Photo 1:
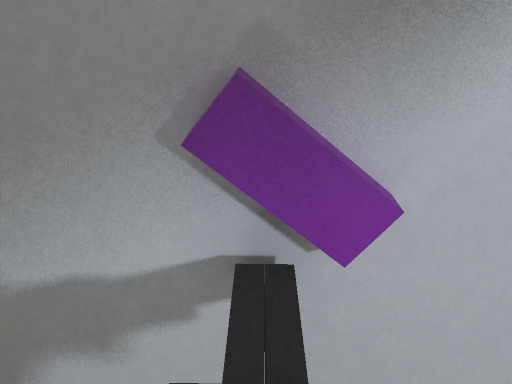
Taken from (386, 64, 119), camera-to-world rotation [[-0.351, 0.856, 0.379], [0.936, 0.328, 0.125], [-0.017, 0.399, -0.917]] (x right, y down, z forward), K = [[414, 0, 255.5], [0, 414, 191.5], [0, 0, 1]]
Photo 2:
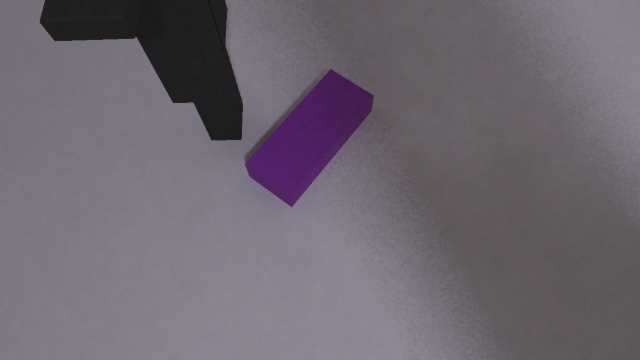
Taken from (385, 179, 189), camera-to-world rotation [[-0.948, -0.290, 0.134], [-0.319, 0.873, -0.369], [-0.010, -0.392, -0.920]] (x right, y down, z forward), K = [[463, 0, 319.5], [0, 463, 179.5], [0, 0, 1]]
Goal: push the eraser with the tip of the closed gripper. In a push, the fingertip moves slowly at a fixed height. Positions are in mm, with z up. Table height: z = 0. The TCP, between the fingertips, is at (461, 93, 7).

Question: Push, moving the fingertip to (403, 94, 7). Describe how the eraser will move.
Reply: It slides, and turns counterclockwise by about 45° (seen from above).

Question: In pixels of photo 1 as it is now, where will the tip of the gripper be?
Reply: (344, 119)
